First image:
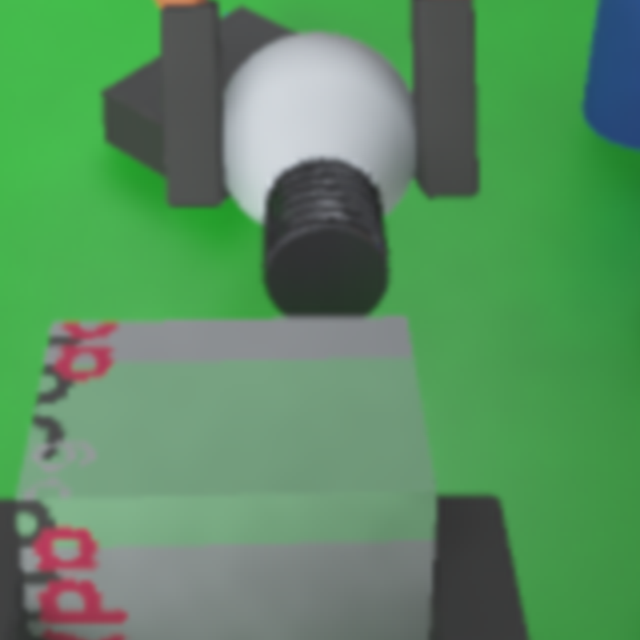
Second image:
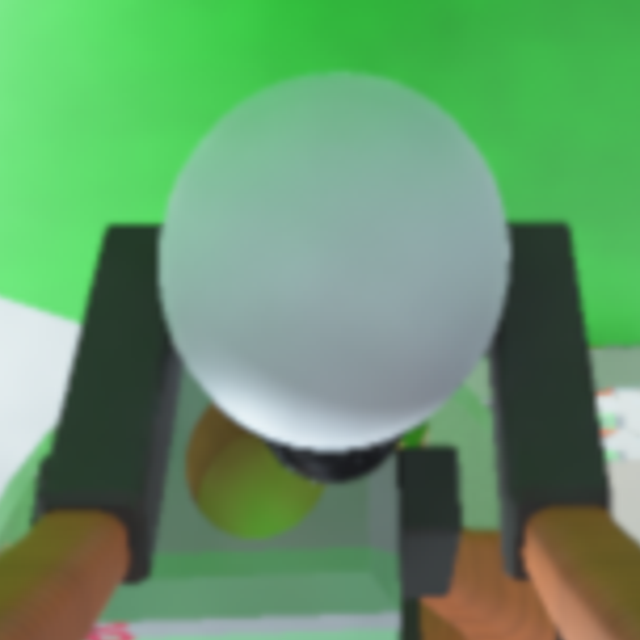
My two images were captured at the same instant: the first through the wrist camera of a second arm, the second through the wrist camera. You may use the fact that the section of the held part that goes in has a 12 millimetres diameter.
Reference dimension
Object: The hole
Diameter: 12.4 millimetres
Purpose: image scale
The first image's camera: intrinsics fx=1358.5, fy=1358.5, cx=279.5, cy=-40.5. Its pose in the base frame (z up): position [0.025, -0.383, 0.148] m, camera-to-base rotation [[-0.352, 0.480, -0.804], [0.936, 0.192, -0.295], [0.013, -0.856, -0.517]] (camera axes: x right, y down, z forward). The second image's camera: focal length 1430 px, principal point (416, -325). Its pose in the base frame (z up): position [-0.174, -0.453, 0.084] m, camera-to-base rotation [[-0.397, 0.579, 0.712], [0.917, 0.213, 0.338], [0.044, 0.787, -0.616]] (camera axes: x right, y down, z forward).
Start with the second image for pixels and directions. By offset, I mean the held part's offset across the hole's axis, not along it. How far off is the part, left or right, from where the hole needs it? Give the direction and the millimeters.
6 mm right
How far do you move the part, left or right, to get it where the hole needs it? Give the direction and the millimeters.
6 mm left
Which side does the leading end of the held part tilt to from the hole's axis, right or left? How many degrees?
1.1° left
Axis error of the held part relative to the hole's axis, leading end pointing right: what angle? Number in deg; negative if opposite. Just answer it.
-1.1
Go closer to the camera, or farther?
Farther.
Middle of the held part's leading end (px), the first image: (326, 279)
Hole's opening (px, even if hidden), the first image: (253, 415)
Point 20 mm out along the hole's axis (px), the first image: (251, 266)
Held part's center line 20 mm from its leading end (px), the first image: (319, 163)
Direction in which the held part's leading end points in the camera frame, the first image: [0.00, 0.38, -0.92]
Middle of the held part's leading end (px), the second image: (335, 403)
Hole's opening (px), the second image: (258, 456)
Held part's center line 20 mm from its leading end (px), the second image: (335, 290)
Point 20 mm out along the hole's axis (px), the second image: (243, 363)
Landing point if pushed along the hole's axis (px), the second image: (338, 473)
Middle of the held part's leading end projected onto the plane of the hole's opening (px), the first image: (337, 398)
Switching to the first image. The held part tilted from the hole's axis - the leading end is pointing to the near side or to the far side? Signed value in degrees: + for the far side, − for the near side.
-0.2
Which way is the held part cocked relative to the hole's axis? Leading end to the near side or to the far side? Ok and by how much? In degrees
0.2° to the near side
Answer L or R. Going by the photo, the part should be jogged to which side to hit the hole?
L
